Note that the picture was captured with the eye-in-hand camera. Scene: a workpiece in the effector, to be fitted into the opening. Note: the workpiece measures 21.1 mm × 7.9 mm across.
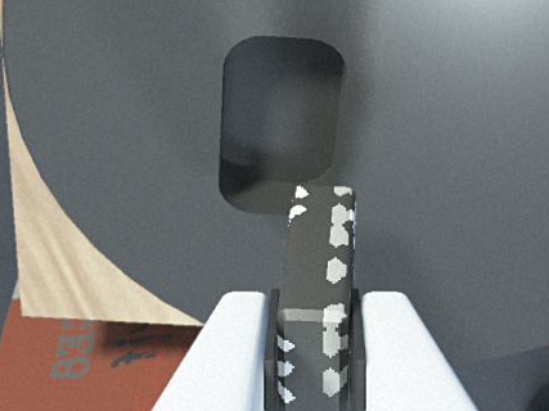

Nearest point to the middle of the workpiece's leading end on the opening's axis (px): (278,172)
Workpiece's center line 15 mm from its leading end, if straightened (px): (325,330)

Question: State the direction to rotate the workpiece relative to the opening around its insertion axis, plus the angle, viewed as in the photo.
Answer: clockwise, 4°
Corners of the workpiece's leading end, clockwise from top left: (300,186), (349,188), (347,304), (301,302)

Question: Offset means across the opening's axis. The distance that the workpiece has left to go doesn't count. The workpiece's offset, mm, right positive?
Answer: 5.9 mm

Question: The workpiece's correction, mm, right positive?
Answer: -5.9 mm

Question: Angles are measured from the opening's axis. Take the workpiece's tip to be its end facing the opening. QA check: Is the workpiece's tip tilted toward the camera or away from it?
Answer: The tip is tilted 2° away from the camera.
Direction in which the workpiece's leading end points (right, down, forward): [0.06, -0.52, 0.85]

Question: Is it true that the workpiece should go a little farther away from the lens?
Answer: No

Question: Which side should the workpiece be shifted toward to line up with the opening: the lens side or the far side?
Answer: the lens side
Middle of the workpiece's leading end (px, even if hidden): (324,247)

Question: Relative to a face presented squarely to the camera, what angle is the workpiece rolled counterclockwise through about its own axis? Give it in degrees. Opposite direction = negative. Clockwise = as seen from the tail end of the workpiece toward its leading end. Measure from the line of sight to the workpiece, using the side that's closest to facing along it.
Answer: 4
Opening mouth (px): (280,130)
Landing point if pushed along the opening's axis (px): (323,203)

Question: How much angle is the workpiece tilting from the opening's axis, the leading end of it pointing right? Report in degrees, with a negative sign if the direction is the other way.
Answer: 4

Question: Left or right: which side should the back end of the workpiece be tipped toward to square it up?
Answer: Right
